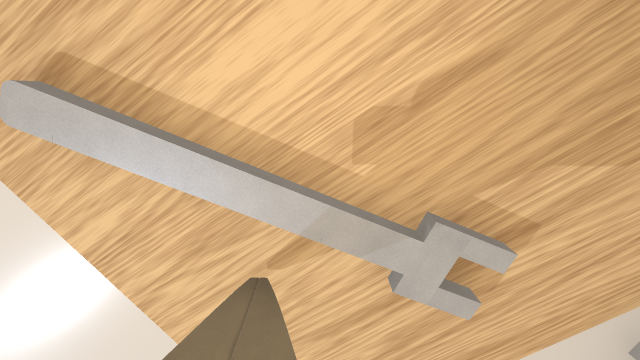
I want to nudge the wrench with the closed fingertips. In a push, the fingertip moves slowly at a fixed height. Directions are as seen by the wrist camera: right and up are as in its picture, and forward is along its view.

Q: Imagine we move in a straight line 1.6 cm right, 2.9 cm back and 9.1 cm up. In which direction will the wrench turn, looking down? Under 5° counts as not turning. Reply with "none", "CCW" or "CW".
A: CW

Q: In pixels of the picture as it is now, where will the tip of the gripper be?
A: (283, 76)

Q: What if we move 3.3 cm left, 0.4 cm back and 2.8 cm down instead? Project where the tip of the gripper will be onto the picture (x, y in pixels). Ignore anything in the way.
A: (189, 340)
